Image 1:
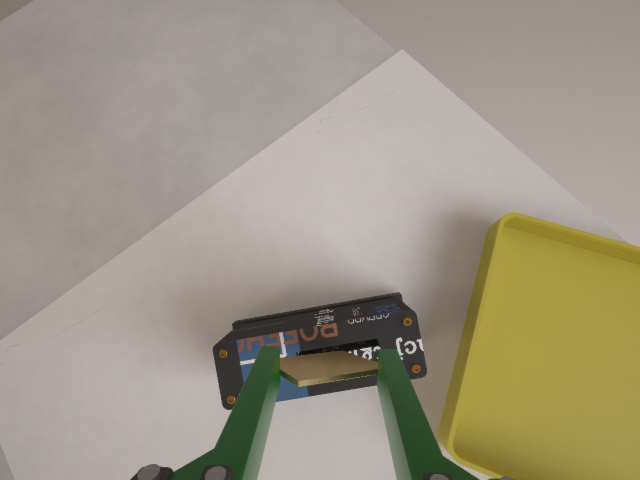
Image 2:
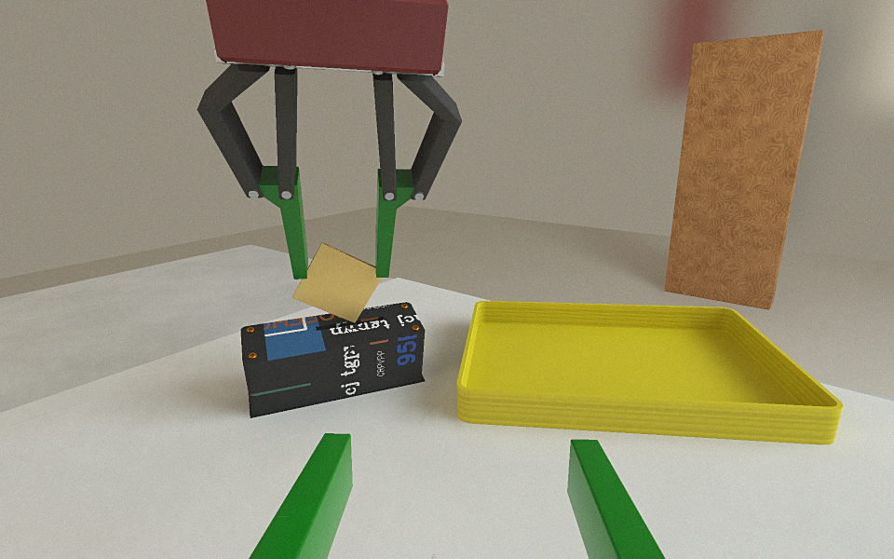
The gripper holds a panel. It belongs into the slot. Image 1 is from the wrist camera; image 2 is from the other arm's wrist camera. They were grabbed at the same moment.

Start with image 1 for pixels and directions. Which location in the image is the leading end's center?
(305, 357)
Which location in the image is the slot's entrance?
(337, 349)
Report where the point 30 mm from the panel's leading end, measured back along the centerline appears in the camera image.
(335, 370)
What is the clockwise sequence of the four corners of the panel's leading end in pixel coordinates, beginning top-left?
(264, 359), (342, 350), (342, 355), (264, 364)
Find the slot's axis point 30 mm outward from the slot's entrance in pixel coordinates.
(338, 371)
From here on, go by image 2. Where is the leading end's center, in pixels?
(324, 310)
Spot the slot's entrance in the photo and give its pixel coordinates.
(350, 323)
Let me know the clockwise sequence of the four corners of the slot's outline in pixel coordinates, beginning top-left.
(315, 326), (383, 316), (384, 319), (316, 330)
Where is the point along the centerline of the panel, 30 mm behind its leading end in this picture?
(347, 270)
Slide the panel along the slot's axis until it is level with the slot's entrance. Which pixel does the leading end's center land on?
(325, 324)
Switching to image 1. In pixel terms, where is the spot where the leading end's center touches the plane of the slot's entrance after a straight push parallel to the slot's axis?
(307, 349)
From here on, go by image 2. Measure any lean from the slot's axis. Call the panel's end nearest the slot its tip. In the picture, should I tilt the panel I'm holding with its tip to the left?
No
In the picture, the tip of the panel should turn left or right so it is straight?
right
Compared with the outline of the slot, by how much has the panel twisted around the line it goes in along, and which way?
Clockwise, 11°.
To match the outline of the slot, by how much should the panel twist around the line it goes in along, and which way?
Anticlockwise, 11°.
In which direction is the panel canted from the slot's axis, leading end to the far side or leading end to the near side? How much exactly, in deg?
Near side, 7°
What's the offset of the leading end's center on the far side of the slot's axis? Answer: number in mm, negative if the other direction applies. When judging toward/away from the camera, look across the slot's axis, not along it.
-0.1
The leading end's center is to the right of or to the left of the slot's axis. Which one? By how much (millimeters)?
Left, 15.6 mm
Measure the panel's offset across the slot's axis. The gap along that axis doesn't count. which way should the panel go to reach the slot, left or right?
right
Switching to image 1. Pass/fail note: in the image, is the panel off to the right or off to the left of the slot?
Off to the left
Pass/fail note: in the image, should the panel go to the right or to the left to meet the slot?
To the right
